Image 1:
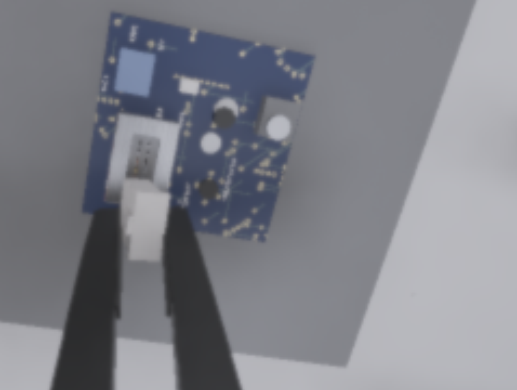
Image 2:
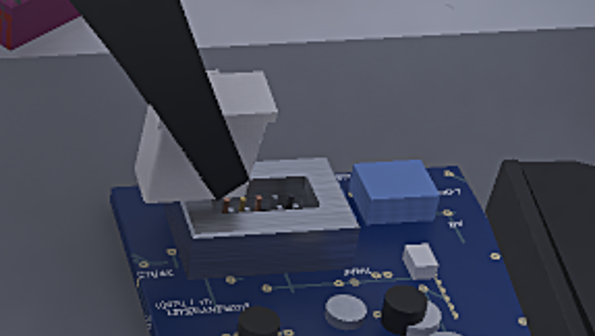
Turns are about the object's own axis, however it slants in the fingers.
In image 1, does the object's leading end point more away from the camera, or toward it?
Away
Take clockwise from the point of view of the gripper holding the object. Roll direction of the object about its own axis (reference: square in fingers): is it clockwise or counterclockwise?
Clockwise
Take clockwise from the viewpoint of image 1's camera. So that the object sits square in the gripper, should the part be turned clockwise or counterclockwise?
Counterclockwise
